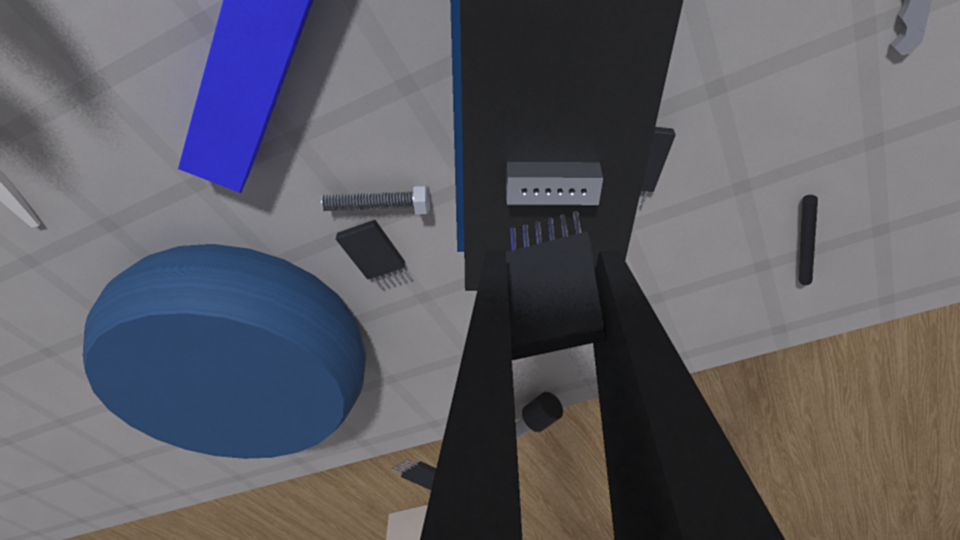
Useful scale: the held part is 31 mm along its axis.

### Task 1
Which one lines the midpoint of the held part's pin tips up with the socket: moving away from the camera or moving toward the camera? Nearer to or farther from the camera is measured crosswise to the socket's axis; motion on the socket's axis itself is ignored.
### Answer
Away
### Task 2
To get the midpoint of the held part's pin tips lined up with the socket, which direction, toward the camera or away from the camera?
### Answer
Away
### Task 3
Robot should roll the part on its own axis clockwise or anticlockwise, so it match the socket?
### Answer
clockwise
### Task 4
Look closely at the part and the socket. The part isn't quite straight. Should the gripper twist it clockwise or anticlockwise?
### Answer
clockwise
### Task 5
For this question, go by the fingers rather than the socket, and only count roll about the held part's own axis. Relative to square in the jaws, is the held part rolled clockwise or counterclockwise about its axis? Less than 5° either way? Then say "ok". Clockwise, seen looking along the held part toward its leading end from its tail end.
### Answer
Counterclockwise
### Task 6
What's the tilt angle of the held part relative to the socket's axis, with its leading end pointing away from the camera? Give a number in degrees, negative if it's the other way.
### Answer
0
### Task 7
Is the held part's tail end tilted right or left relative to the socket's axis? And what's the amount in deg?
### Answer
0°
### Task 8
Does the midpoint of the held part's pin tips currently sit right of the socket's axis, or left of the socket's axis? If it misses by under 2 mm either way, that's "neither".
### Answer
Left
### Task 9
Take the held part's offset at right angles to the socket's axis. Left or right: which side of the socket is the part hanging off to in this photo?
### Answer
left
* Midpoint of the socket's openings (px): [554, 191]
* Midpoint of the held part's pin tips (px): [543, 221]
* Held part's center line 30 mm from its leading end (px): [556, 340]
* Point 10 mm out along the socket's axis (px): [558, 221]
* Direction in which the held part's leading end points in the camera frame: [0.00, -0.70, 0.71]
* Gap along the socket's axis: 13 mm
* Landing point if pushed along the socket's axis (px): [539, 181]
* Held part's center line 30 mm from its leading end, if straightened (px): [556, 340]
